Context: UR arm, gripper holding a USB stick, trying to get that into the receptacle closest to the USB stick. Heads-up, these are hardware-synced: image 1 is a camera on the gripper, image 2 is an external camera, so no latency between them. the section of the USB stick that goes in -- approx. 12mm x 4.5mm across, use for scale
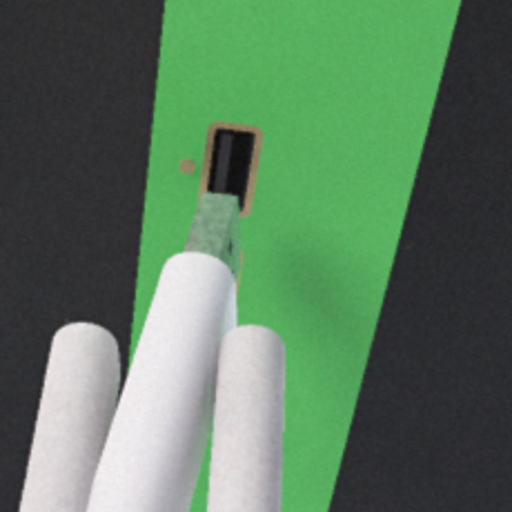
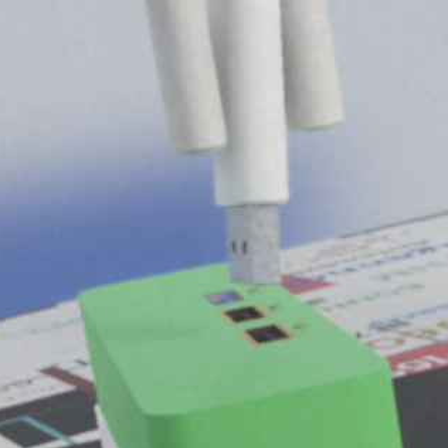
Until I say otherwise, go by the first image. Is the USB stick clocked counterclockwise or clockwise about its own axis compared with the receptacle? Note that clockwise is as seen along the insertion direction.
counterclockwise
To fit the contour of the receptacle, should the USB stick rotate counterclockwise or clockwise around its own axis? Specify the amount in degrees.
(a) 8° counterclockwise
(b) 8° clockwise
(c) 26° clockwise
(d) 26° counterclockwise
b
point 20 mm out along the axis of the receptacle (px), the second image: (244, 203)
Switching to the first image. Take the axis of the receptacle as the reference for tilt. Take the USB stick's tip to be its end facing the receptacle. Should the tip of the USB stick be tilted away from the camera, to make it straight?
Yes
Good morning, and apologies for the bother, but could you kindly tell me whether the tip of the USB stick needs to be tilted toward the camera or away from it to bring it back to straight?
Away
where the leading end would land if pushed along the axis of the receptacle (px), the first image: (225, 193)
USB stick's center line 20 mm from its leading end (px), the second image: (249, 151)
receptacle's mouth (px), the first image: (229, 170)
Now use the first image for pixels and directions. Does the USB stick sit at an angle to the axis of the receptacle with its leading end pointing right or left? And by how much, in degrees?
8° right
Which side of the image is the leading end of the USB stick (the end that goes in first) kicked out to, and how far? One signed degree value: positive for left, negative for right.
-8°
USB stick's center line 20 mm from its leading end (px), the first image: (187, 347)
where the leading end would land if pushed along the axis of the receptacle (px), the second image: (263, 330)
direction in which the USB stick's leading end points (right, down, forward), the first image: [0.18, -0.74, 0.65]
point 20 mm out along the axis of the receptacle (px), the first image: (221, 274)
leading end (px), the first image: (222, 229)
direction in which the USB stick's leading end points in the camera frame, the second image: [0.04, 1.00, 0.09]
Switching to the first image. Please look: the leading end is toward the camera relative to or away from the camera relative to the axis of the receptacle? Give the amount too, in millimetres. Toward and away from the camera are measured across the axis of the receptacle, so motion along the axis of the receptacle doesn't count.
4 mm away
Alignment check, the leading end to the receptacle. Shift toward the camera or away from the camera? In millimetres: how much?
4 mm toward
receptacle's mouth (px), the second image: (266, 334)
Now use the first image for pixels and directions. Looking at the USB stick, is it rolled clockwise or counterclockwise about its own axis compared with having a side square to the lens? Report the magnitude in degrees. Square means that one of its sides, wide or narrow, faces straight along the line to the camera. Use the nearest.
14° counterclockwise
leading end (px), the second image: (255, 283)
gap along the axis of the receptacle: 7 mm
